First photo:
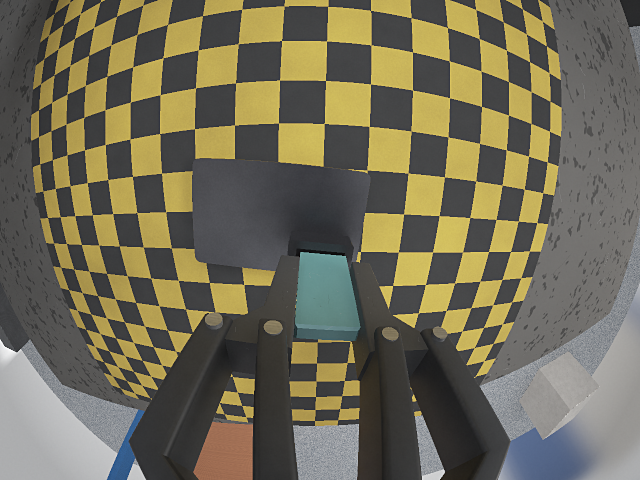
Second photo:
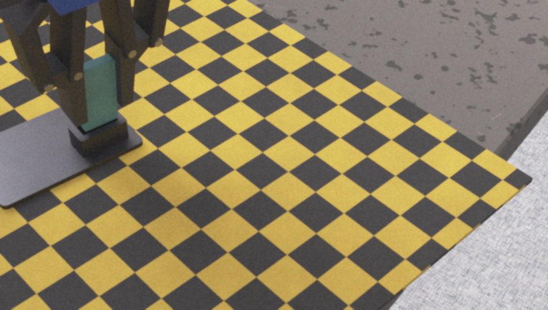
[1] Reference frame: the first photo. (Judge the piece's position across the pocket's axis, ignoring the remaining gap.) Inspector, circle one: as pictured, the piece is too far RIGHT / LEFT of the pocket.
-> Right
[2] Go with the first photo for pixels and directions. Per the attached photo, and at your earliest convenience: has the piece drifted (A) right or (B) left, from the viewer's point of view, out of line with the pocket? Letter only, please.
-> A
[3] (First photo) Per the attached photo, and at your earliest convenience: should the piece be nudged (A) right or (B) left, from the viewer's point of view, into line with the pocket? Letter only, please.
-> B
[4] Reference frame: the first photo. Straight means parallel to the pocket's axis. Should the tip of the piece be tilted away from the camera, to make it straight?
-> Yes
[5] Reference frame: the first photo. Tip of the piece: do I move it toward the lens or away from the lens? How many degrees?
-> Away from the lens, 6.6°
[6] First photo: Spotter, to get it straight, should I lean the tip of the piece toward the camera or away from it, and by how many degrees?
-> Away from the camera, 6.6°
